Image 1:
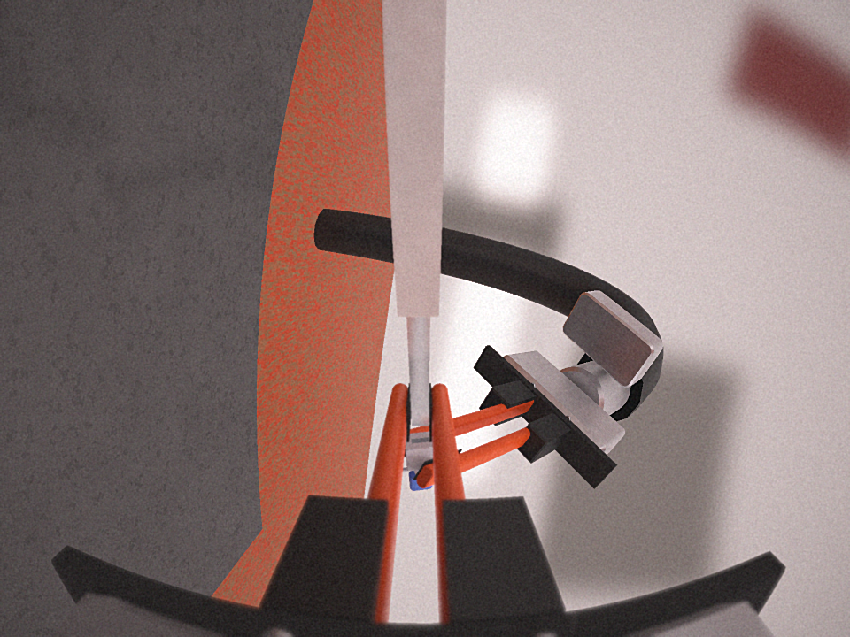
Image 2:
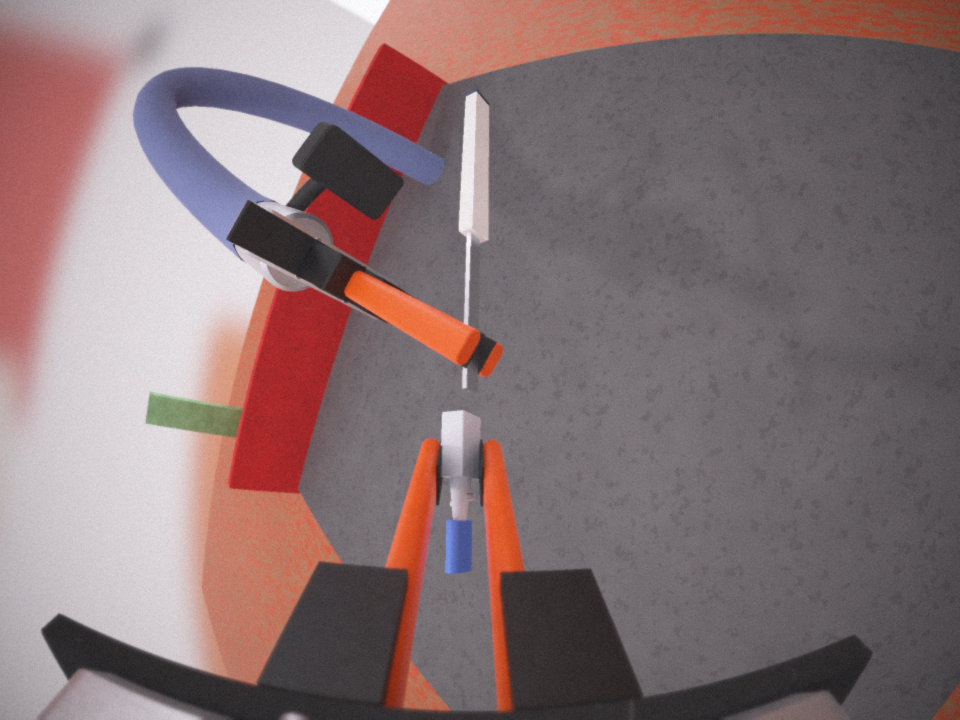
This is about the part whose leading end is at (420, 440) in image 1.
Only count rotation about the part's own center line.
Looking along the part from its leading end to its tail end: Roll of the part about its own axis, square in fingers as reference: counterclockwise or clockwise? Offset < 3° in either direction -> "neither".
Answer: Clockwise
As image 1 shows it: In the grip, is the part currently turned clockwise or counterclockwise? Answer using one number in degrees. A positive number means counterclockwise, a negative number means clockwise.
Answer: -28
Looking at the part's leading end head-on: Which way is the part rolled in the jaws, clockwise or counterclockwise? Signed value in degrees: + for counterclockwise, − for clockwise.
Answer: -28
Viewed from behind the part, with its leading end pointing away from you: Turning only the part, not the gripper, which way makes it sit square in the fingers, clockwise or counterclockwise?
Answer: Clockwise
